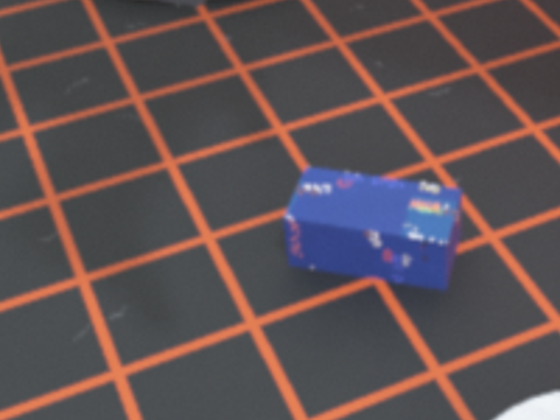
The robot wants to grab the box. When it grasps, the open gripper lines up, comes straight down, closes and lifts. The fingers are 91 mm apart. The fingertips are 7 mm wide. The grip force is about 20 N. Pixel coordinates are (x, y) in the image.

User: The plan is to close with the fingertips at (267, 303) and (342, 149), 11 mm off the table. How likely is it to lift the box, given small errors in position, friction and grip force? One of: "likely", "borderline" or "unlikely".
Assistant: likely
